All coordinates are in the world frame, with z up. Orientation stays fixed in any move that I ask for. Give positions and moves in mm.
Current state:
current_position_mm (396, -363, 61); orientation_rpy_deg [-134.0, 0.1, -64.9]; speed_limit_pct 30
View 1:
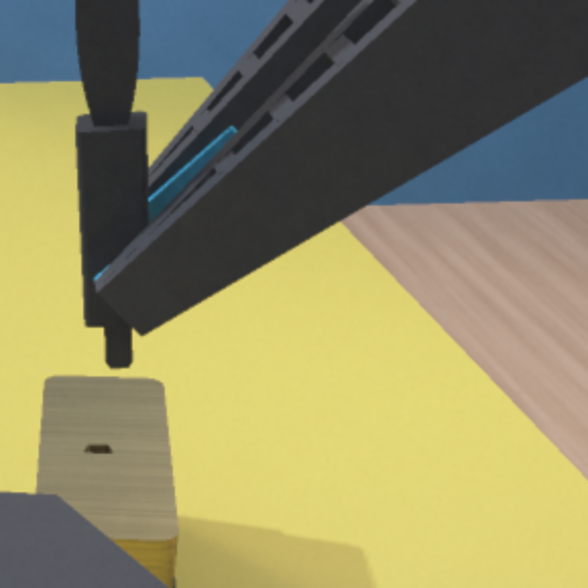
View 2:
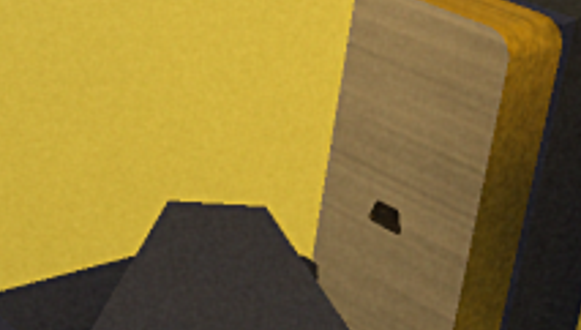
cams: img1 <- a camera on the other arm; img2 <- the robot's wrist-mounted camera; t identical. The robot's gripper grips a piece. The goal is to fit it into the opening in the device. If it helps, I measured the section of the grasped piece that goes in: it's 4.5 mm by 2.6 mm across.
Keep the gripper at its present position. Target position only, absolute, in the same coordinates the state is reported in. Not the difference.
(396, -363, 61)
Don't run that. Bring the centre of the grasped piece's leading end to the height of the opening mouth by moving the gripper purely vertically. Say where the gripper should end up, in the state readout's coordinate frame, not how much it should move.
(396, -363, 45)
